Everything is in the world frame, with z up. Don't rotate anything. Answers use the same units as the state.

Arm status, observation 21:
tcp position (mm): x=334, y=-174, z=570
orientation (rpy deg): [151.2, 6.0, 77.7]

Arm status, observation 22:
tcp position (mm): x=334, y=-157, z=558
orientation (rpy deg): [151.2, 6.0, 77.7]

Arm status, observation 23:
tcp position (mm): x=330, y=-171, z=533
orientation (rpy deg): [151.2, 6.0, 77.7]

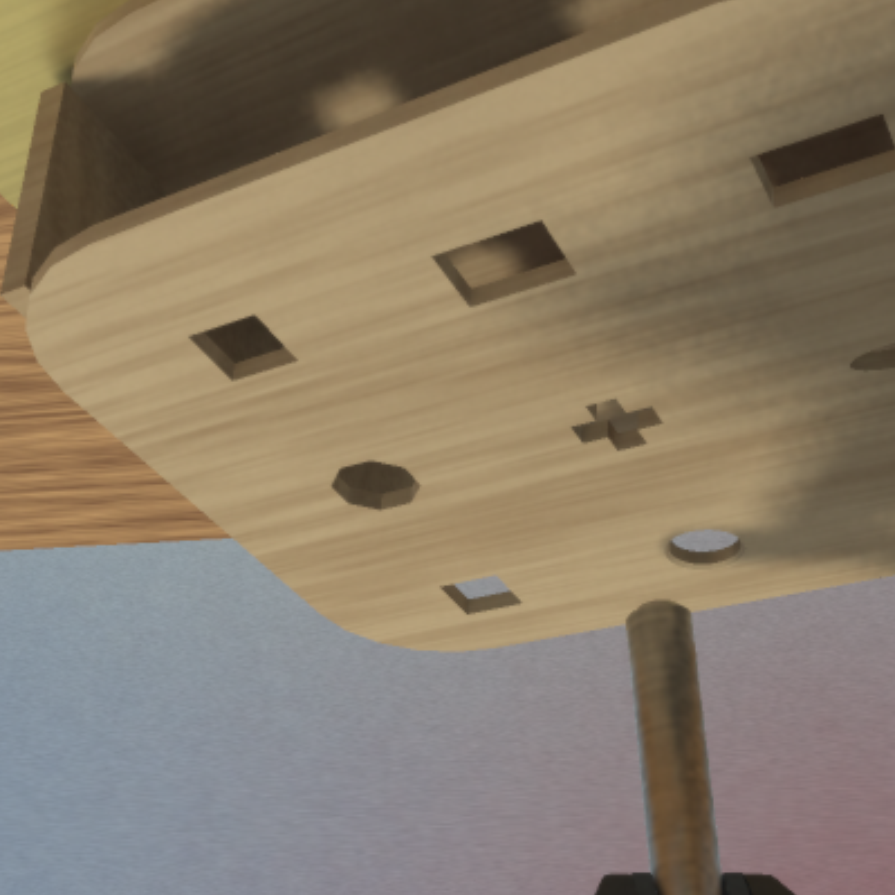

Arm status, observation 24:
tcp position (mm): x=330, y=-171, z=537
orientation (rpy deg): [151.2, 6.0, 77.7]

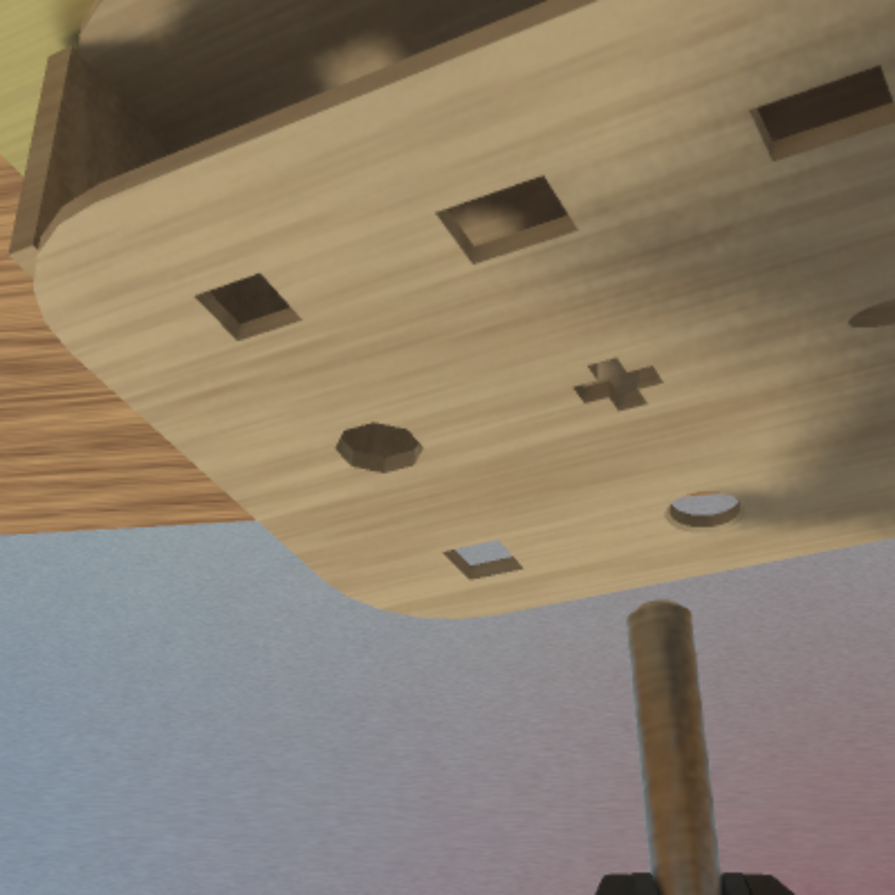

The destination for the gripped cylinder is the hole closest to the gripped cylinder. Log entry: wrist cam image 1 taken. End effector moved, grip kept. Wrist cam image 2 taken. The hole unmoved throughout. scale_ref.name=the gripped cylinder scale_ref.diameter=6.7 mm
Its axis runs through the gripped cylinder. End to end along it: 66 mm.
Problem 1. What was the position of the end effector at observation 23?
x=330, y=-171, z=533
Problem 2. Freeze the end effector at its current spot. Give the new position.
x=330, y=-171, z=537
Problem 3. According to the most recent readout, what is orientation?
[151.2, 6.0, 77.7]
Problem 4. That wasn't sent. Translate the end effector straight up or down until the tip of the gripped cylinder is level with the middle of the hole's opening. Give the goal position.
x=330, y=-171, z=525
